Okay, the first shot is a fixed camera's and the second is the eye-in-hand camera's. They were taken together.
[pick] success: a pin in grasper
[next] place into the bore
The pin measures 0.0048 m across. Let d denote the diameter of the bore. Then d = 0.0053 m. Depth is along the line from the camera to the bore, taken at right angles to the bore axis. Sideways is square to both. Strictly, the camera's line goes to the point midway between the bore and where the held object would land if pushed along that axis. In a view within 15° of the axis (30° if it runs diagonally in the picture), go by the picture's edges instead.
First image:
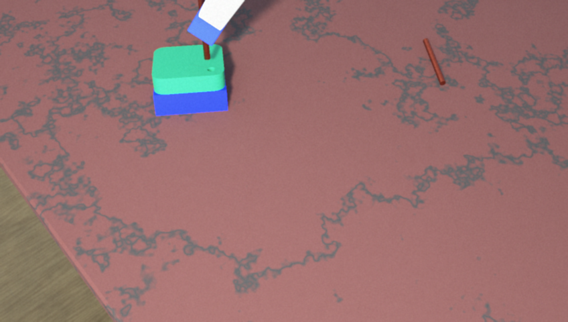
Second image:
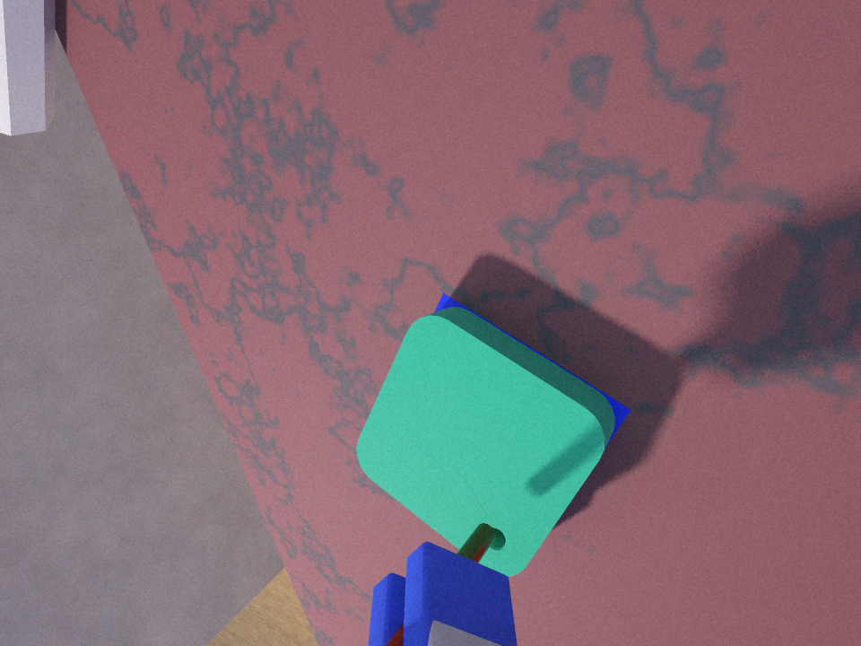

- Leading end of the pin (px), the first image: (207, 58)
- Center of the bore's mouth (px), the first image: (211, 69)
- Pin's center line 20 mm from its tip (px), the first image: (204, 33)
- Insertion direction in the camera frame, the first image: [0.01, 0.80, 0.60]
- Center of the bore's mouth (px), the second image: (494, 538)
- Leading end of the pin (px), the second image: (486, 532)
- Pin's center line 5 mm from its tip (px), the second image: (477, 544)
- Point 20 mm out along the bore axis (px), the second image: (460, 588)
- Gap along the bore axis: 6.5 mm
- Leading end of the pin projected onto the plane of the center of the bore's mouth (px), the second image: (496, 519)
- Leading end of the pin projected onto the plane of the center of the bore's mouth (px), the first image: (208, 66)
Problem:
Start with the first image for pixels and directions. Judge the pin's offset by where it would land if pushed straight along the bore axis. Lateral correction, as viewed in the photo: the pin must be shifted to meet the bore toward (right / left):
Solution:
Right
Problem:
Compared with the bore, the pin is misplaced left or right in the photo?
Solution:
Left
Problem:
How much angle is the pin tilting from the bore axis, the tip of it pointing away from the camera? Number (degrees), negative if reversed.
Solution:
1.2
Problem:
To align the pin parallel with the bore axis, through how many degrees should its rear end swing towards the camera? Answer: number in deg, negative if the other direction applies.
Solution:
-1.2
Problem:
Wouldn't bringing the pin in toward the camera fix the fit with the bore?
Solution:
Yes
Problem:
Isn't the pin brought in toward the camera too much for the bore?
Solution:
No
